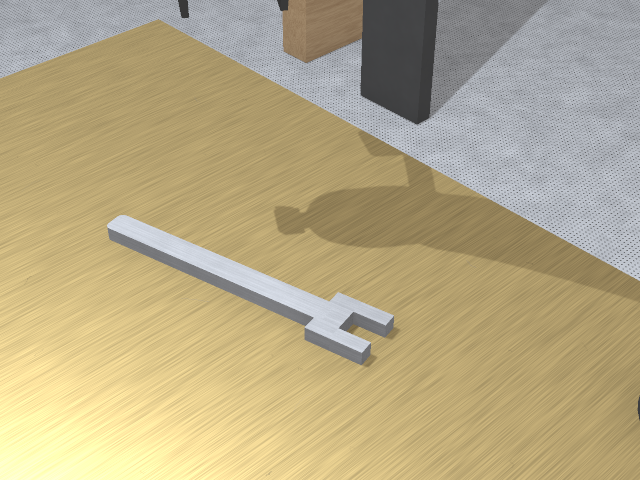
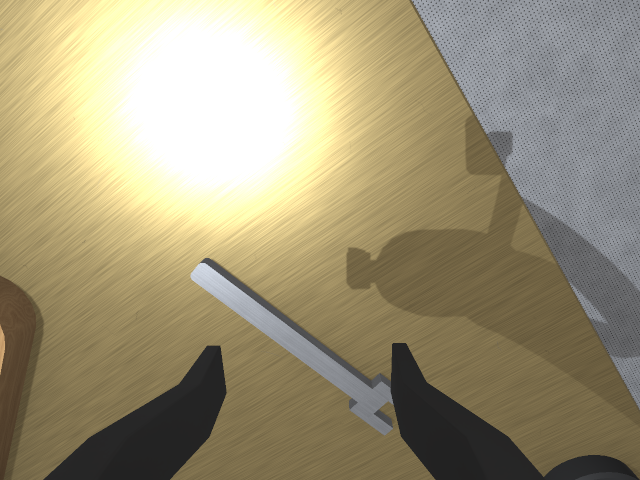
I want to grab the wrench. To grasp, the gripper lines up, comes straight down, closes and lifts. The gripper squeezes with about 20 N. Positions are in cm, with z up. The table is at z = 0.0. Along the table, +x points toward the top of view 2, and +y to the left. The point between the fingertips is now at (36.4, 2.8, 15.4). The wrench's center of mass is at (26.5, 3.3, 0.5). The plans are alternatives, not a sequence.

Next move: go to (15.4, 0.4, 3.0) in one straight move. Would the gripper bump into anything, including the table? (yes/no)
no

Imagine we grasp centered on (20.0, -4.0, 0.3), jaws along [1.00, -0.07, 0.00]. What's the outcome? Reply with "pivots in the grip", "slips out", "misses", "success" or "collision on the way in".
collision on the way in

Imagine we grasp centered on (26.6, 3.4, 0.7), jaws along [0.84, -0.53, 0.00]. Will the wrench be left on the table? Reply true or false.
false
